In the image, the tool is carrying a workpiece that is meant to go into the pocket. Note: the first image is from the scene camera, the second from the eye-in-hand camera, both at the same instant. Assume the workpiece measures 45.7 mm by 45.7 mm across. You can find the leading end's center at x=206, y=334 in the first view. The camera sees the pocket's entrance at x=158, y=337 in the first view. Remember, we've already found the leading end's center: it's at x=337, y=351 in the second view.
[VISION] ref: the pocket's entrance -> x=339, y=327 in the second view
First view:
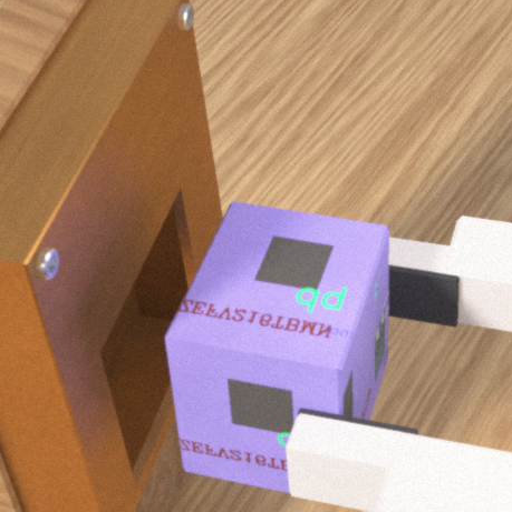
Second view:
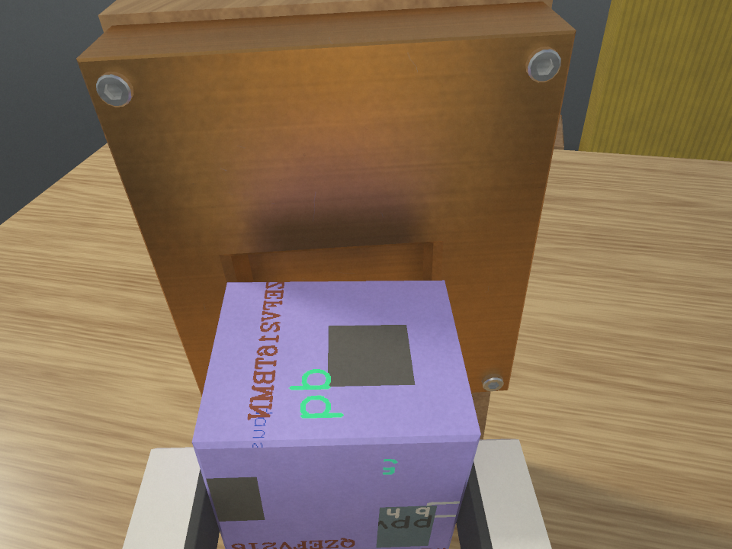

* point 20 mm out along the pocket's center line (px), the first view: x=237, y=351
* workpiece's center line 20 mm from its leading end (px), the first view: x=287, y=349
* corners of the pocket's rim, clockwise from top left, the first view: x=179, y=198, x=202, y=326, x=138, y=477, x=104, y=351
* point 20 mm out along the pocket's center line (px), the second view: x=340, y=388
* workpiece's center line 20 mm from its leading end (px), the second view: x=338, y=423
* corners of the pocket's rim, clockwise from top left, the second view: x=229, y=261, x=434, y=248, x=428, y=380, x=262, y=391
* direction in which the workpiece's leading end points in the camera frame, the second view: [-0.05, -0.65, 0.76]
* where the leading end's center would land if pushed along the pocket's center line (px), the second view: x=337, y=313
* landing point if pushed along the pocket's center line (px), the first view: x=155, y=325
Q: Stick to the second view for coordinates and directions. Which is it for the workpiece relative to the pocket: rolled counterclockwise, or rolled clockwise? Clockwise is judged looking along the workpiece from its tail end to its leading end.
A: clockwise
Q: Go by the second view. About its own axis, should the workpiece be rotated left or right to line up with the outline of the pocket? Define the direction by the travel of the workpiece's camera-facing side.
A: left
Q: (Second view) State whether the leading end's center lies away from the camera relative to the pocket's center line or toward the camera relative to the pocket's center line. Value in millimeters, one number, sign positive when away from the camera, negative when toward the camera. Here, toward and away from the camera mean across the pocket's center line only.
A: -4.8
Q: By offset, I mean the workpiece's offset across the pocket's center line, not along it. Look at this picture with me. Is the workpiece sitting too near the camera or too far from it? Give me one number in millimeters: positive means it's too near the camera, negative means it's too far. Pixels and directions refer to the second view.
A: +4.8 mm
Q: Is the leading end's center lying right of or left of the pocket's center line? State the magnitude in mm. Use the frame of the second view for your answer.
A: left, 0.6 mm
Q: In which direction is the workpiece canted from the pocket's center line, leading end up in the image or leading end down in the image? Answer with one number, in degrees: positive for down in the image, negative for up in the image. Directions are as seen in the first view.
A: -1
